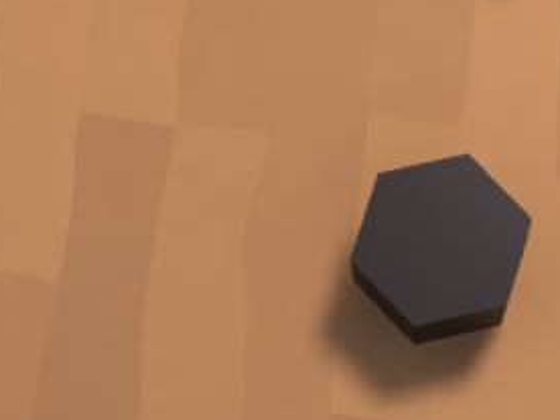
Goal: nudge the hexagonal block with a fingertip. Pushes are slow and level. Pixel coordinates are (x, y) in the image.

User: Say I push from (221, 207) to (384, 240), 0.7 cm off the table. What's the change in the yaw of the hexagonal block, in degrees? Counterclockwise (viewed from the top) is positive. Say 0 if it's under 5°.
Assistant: 0
